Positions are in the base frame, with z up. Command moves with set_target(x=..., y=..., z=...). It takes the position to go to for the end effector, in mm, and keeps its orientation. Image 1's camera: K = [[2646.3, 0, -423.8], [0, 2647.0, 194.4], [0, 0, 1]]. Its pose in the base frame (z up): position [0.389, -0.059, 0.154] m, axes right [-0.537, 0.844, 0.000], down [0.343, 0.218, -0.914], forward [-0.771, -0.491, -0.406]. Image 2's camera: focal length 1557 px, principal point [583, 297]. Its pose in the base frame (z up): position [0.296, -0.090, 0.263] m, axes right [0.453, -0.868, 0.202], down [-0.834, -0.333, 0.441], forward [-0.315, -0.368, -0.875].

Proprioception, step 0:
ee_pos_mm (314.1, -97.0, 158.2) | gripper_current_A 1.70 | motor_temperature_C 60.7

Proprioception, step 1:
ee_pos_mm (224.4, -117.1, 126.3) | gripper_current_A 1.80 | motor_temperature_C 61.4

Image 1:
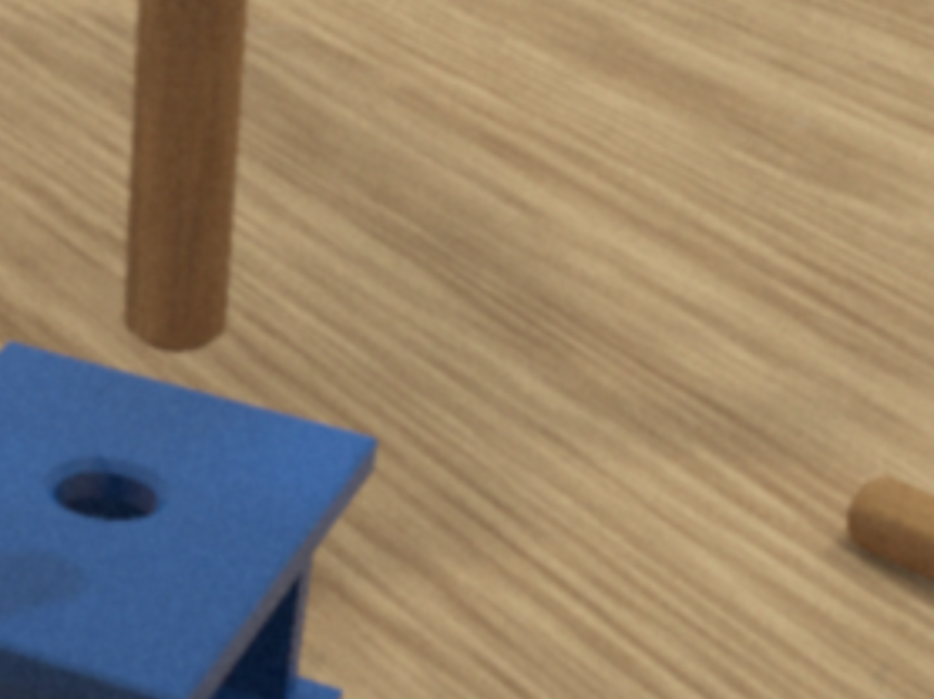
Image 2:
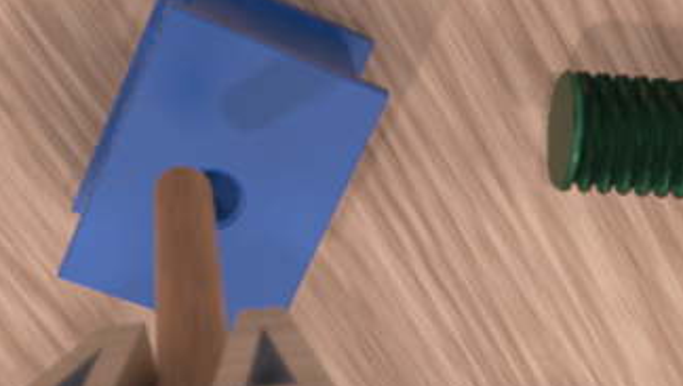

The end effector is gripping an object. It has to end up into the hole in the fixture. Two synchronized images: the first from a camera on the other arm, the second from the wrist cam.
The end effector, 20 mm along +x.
set_target(x=244.4, y=-117.1, z=126.3)
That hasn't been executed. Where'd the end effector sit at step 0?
(314.1, -97.0, 158.2)
